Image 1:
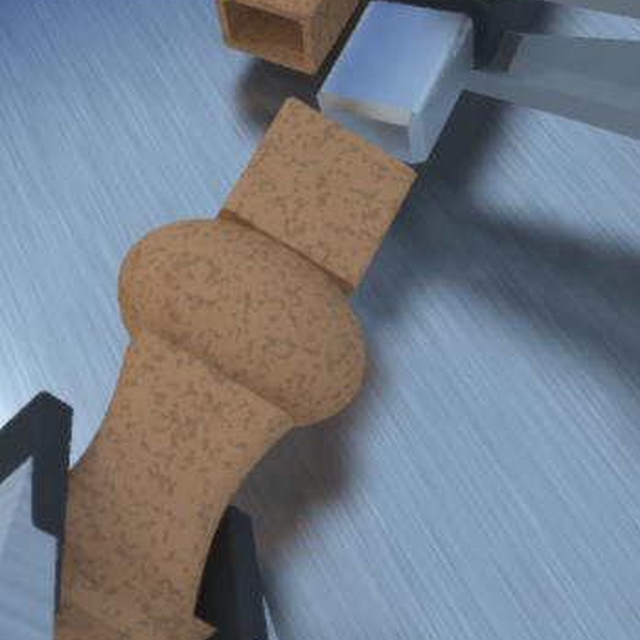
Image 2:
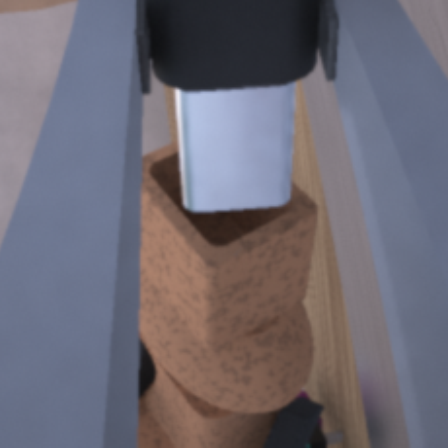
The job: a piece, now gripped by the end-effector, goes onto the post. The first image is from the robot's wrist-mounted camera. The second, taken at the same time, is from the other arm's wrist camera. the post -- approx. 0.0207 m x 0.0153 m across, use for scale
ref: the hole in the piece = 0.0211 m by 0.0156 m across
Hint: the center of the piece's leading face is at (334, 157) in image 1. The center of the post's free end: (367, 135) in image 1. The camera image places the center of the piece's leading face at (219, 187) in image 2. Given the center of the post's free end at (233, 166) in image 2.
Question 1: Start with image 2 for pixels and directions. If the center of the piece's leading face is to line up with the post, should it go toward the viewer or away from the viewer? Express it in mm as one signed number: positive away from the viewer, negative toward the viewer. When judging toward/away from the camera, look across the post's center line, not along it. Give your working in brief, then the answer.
Image 2: leading end at (219, 187), post at (233, 166)
Image 1: leading end at (334, 157), post at (367, 135)
Let g be the gap along the axis, d the offset away from image 2's camera, and s the offset to the right in image 2
s ≈ -2.2 mm
In image 2 it looks 3.2 mm out along the axis: 0.69 g - 0.72 d - 0.01 s = 3.2
In image 1 it looks 6.1 mm out along the axis: 0.86 g + 0.23 d + 0.46 s = 6.1
Solving: g = 7.5 mm, d = 2.8 mm
=> -2.8

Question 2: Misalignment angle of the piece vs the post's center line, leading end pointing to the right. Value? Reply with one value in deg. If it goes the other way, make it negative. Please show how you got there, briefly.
Leading end at (219, 187)
50 mm back along its center line: (216, 346)
If it were straight, that would be at (223, 347)
The difference has a component of 6.3 px to the left
At about 5.0 px/mm, that's 6.3 / 5.0 = 1.3 mm
Its rear end leans asin(1.3 / 50) = 1° that way, so its leading end points to the right
=> +1

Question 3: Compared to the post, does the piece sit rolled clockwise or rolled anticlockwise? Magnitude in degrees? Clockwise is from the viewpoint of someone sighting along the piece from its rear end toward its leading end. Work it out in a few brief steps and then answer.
Across its leading end, its midline runs from (162, 214) to (272, 160)
Matched to the post, that would run from (153, 189) to (284, 183)
So it's rolled about 31° clockwise
=> Clockwise, 31°

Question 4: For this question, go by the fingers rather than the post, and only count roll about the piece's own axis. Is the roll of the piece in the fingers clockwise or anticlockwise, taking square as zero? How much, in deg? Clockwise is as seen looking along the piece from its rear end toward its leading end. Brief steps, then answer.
Across its leading end, its midline runs from (162, 214) to (272, 160)
Square in the fingers, that would run from (183, 229) to (252, 147)
So it's rolled about 25° anticlockwise
=> Anticlockwise, 25°

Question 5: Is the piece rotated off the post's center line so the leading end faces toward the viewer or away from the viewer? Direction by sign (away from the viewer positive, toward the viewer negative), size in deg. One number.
0

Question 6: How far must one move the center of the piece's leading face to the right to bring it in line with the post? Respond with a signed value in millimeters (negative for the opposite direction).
+2.2

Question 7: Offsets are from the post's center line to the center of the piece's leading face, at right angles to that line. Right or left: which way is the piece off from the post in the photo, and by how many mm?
Left, 2.2 mm

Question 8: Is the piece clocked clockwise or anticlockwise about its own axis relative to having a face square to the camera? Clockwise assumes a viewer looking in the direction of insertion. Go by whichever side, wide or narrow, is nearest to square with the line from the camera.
Clockwise
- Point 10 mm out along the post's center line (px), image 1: (344, 178)
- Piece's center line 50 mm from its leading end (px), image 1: (205, 386)
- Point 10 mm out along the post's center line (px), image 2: (233, 209)
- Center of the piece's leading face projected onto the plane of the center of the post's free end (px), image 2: (218, 154)
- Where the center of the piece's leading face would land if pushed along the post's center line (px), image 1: (352, 125)
